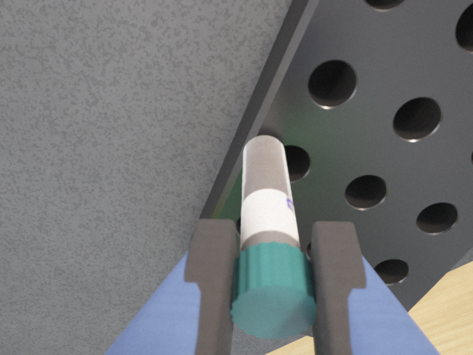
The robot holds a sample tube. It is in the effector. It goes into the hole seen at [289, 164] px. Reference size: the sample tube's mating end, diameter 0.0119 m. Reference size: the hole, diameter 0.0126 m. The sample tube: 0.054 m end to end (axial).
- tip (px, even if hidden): (263, 152)
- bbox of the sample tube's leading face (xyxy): [245, 135, 282, 167]
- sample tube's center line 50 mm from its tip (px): (272, 294)
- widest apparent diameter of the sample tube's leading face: 37 px
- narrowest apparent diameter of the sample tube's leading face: 32 px
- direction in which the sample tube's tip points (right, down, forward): [0.03, -0.56, 0.83]
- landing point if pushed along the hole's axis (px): (263, 148)

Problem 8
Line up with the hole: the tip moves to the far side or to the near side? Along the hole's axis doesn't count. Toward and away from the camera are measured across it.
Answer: far side

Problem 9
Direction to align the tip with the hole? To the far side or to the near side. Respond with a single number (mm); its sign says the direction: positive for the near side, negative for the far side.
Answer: -6.4
